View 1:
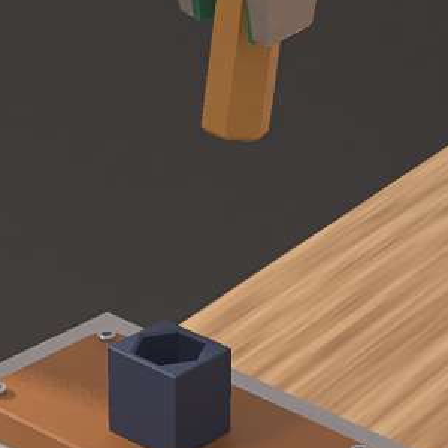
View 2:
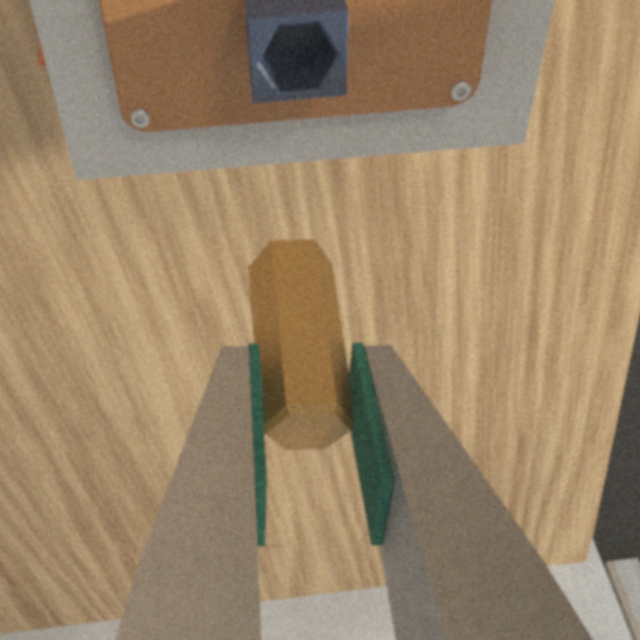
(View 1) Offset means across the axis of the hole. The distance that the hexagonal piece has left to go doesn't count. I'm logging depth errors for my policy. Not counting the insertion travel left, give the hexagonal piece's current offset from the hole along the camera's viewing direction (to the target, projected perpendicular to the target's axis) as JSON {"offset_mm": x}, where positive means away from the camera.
{"offset_mm": 7}
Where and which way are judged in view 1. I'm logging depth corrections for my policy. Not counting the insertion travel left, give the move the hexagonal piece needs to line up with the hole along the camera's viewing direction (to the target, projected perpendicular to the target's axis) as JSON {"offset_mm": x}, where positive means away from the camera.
{"offset_mm": -7}
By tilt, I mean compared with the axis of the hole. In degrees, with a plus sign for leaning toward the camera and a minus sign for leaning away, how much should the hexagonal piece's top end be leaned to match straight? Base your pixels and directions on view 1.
+7°
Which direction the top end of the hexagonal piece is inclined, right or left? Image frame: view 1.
It is inclined to the right.
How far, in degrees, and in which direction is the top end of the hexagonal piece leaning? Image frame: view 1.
6° to the right
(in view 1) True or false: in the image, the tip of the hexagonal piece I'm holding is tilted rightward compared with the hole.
False
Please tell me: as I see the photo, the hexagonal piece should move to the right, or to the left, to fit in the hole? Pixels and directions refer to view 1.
To the left
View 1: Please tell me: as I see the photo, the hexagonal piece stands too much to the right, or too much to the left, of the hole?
Too much to the right
